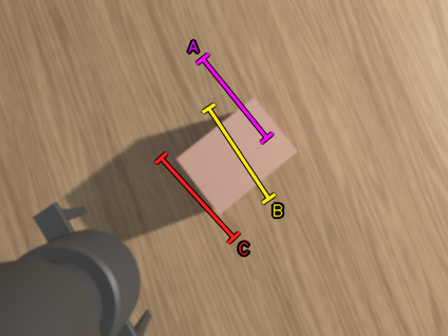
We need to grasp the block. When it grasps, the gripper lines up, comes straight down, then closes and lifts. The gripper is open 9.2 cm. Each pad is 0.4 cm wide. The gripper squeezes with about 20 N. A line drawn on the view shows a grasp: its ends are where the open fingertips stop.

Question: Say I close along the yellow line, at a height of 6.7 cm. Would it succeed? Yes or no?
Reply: Yes
